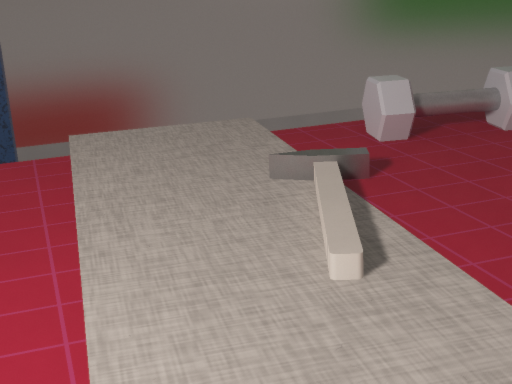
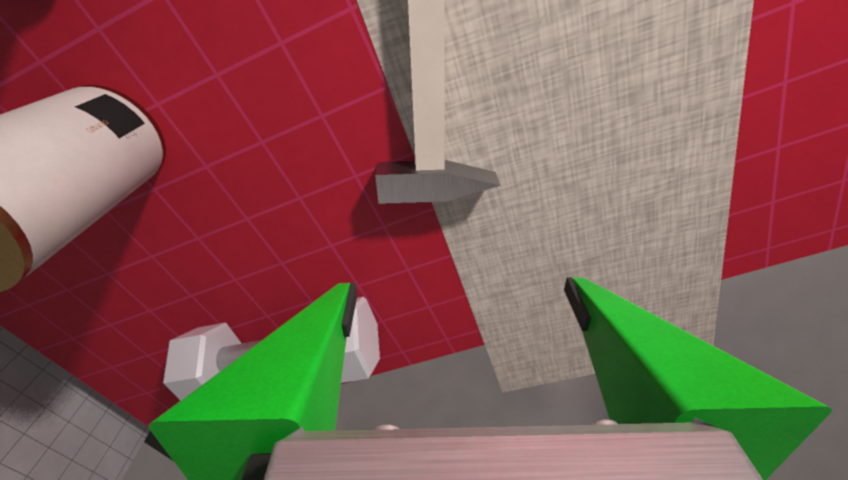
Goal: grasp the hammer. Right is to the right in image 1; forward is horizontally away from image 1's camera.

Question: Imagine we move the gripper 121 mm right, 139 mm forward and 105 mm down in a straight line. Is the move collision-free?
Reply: Yes.
